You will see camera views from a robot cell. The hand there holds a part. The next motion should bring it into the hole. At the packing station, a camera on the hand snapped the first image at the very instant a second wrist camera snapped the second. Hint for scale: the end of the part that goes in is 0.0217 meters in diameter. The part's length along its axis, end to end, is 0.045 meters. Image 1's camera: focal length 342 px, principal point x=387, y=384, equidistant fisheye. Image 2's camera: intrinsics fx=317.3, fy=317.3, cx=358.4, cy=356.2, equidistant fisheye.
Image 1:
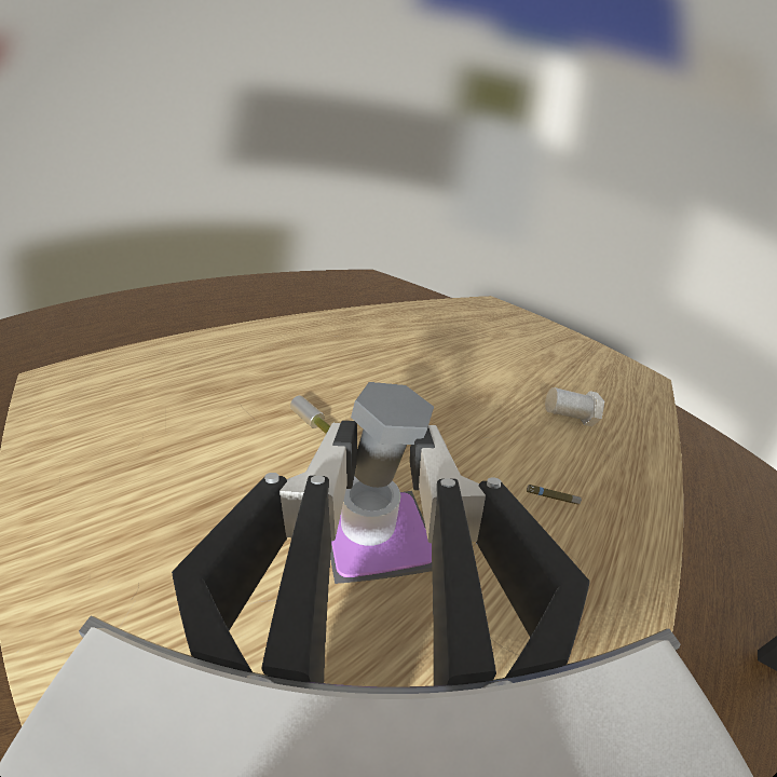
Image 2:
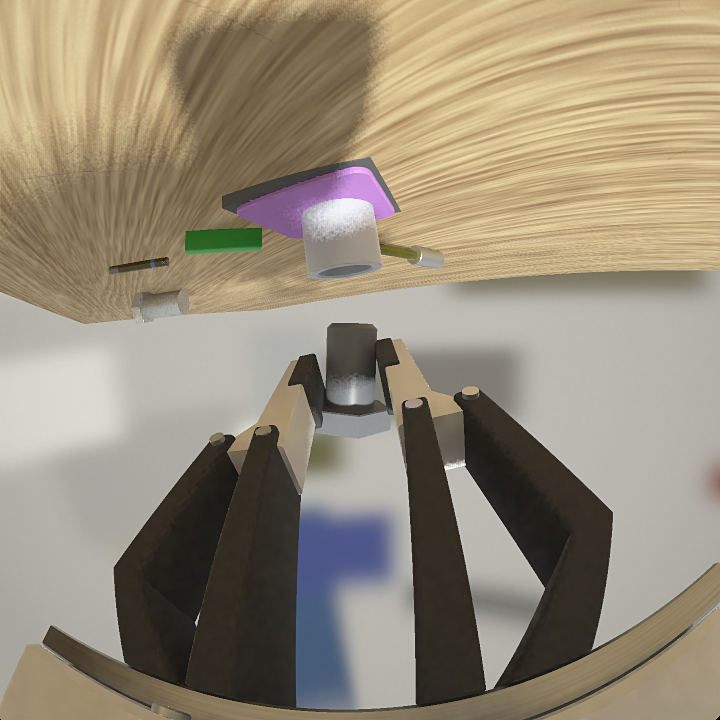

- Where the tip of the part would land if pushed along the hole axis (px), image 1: x=369, y=504
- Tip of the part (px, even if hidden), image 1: x=372, y=473

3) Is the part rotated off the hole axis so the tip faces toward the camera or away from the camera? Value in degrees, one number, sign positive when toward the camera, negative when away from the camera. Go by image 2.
-1
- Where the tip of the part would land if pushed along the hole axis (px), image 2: x=344, y=268
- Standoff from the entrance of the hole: 24.4 mm
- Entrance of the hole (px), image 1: x=370, y=493
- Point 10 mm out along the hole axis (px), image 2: x=348, y=293

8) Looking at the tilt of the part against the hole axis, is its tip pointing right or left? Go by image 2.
Right
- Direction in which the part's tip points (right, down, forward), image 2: [0.03, -1.00, -0.07]
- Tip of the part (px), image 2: x=352, y=323
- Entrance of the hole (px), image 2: x=345, y=271

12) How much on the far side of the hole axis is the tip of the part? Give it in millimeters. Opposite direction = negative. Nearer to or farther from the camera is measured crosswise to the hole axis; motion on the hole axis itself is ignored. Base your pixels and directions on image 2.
-8.4

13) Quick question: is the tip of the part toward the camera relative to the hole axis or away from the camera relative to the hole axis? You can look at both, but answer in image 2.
Toward
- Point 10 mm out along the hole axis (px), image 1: x=371, y=481
